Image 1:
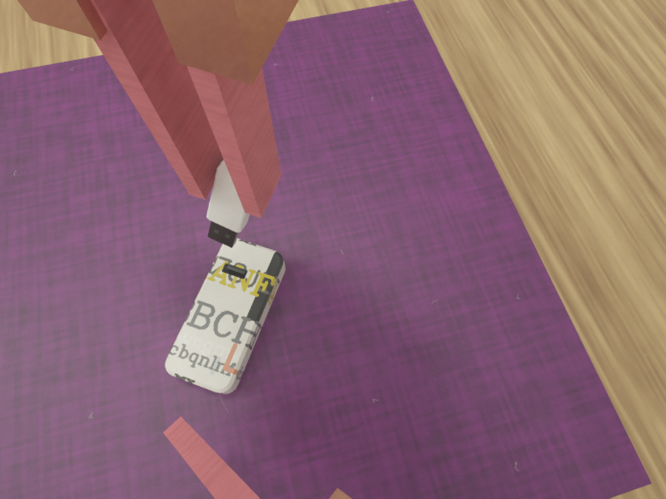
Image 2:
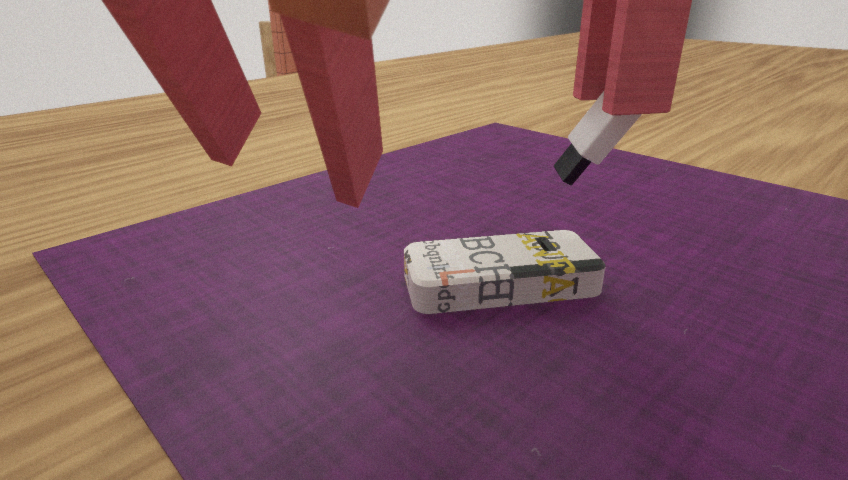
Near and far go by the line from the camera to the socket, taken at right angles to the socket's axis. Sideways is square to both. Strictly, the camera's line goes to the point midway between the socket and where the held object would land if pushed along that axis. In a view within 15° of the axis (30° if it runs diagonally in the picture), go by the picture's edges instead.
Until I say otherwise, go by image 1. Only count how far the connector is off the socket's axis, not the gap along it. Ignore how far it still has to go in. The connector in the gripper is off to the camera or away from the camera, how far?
Away from the camera, 4.9 mm.
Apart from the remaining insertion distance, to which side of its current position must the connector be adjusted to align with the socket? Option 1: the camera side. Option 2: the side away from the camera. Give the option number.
1
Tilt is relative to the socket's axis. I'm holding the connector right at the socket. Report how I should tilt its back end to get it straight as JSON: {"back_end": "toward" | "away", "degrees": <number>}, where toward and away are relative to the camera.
{"back_end": "toward", "degrees": 10}
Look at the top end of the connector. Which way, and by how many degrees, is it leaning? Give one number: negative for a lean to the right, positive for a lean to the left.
-31°
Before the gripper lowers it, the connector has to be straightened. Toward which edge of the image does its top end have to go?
Left
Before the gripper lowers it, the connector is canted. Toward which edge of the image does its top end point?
Right
